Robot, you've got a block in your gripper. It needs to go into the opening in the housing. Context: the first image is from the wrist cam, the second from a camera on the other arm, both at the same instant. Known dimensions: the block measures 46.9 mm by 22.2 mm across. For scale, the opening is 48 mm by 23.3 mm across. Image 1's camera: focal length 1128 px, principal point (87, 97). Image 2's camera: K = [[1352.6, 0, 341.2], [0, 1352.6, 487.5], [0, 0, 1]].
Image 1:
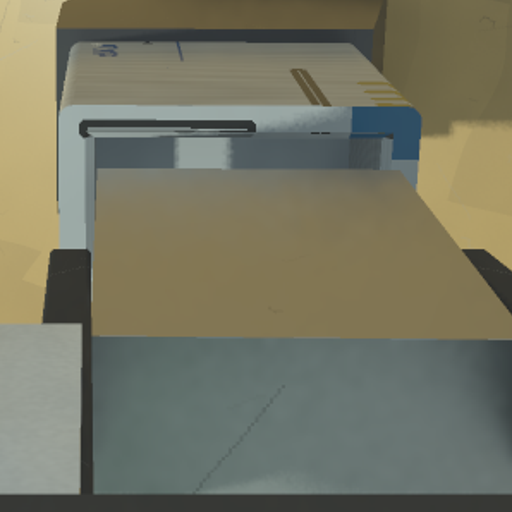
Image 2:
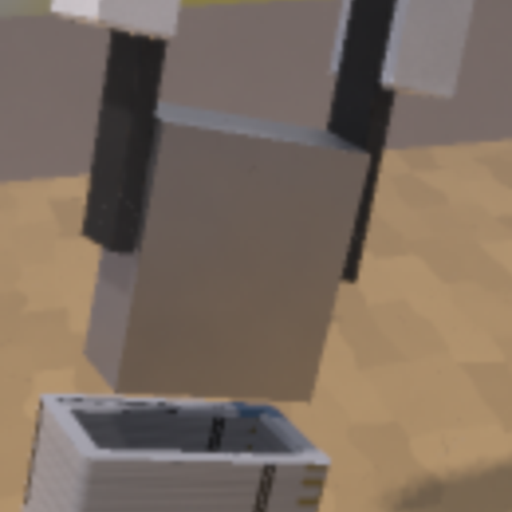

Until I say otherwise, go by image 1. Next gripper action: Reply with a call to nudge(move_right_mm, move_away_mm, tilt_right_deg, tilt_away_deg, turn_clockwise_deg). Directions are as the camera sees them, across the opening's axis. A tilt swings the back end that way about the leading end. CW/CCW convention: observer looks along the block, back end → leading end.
nudge(0.0, -0.3, 0, 0, 0)
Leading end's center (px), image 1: (245, 235)
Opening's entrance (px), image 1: (236, 206)
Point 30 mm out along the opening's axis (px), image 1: (258, 279)
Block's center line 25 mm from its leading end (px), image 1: (266, 304)
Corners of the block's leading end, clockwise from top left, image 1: (97, 168), (399, 169), (389, 301), (97, 298)
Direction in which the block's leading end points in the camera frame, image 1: [0.02, -0.26, 0.97]
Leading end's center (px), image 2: (198, 378)
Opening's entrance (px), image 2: (186, 428)
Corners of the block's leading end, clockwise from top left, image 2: (83, 354), (271, 366), (310, 402), (114, 392)
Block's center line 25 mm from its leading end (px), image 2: (220, 272)
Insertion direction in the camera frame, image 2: [-0.23, 0.90, 0.38]
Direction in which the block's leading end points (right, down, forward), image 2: [-0.23, 0.90, 0.38]
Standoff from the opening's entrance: 12 mm
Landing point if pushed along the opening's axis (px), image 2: (187, 429)
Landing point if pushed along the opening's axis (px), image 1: (237, 208)
